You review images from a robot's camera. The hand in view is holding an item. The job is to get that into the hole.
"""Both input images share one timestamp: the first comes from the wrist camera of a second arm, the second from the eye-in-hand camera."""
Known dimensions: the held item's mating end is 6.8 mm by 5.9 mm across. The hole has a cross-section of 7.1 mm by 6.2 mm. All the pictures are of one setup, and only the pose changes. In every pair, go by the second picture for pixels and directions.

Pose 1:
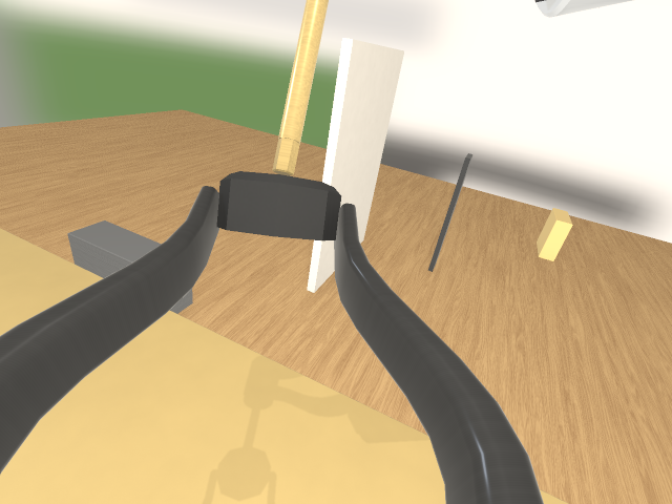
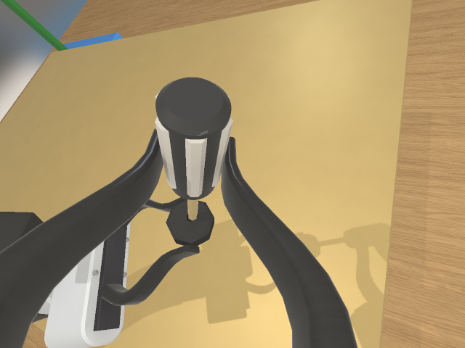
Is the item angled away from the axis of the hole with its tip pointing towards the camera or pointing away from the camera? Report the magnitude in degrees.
6 degrees away

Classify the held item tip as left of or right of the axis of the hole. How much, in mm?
1.5 mm right

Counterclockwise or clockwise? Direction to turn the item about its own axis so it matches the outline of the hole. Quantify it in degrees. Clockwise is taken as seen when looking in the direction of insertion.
8 degrees counterclockwise
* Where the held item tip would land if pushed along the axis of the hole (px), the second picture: (192,217)
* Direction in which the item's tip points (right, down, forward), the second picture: [-0.14, 0.44, 0.88]
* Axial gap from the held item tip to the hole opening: 2.4 mm

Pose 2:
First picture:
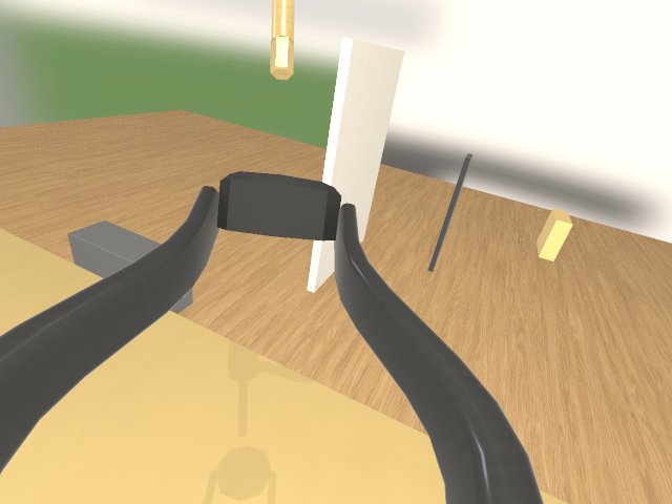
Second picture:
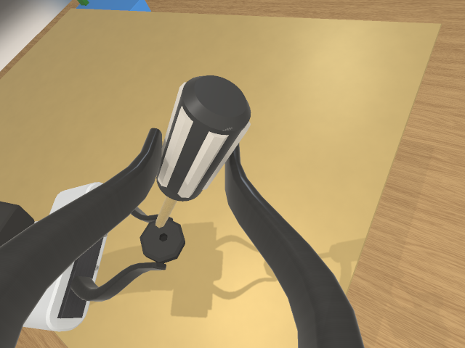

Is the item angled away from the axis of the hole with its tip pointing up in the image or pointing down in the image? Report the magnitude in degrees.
4 degrees down

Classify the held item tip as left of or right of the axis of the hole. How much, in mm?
0.1 mm right
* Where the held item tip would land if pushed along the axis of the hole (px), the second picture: (163,233)
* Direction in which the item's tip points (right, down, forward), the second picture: [-0.39, 0.49, 0.78]
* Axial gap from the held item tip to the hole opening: 30.7 mm
